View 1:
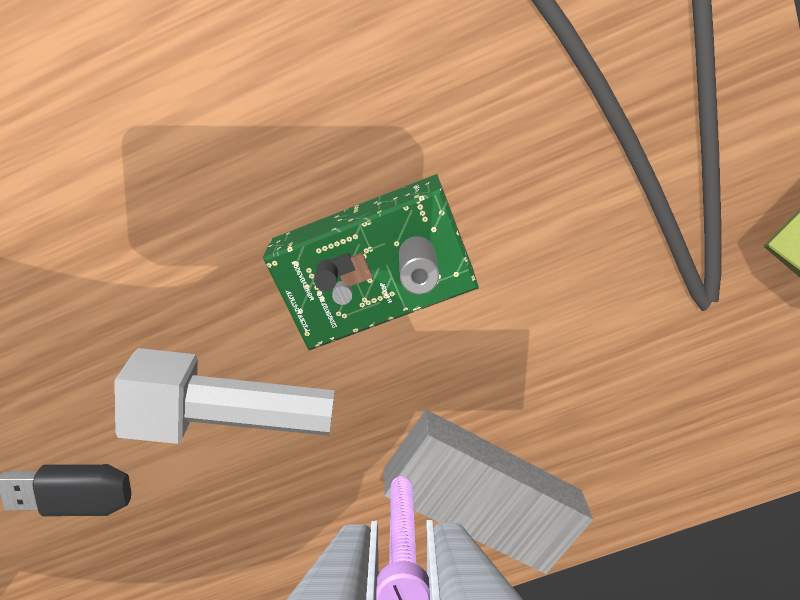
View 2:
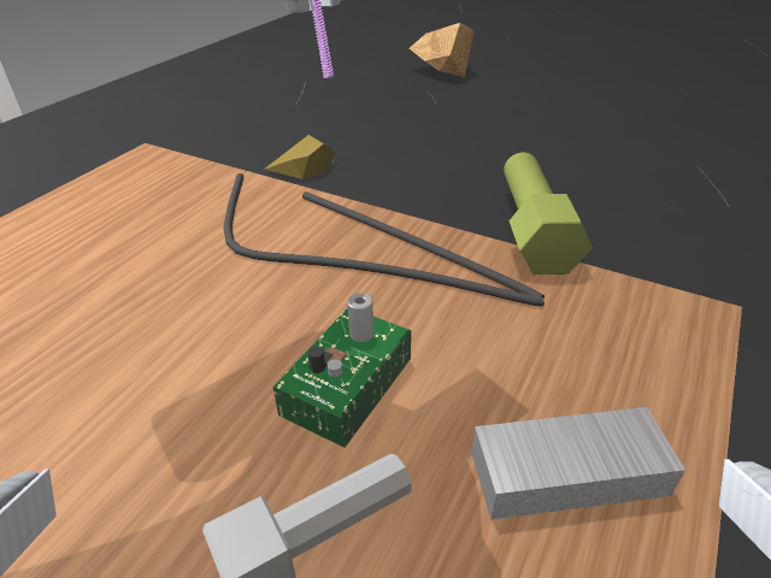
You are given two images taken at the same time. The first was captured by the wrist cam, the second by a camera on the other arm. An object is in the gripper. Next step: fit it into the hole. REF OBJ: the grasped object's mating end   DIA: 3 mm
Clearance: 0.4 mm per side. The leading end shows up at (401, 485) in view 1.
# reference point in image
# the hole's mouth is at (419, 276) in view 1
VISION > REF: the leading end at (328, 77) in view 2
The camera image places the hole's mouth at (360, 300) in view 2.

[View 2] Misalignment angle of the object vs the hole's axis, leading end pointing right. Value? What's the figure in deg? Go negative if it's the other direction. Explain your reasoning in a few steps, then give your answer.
Leading end at (328, 77)
10 mm back along its center line: (322, 38)
If it were straight, that would be at (326, 39)
The difference has a component of 4.2 px left
At about 3.75 px/mm, that's 4.2 / 3.75 = 1.1 mm
Its tail end leans asin(1.1 / 10) = 6° that way, so its leading end points right
Final answer: 6
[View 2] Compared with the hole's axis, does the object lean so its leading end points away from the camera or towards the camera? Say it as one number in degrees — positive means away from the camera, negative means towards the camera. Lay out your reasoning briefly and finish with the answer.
If it were straight, the object would be seen about 71° from end-on
It's seen about 79° from end-on
Its tail end leans 79 - 71 = 8° away from the camera, so its leading end points towards the camera
Final answer: -8
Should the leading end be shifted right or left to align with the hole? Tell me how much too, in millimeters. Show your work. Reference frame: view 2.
Leading end at (328, 77), hole at (360, 300)
Gap along the axis ≈ 83.0 mm
Pushed straight in, it lands at (343, 304)
Its miss has a component of 16.3 px left
Scale that way ≈ 2.72 px/mm
Offset = 16.3 / 2.72 = 6.0 mm
Final answer: 6.0 mm right
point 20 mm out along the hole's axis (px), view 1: (423, 310)
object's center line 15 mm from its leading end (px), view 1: (402, 546)
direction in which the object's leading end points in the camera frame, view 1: [0.00, -0.22, 0.98]
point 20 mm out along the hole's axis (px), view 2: (358, 256)
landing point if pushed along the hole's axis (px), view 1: (394, 269)
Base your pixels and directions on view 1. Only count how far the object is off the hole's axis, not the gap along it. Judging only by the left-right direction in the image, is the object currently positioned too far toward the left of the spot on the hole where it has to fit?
Yes
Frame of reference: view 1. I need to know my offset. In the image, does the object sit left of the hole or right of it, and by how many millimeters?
Left of it, 5.9 mm
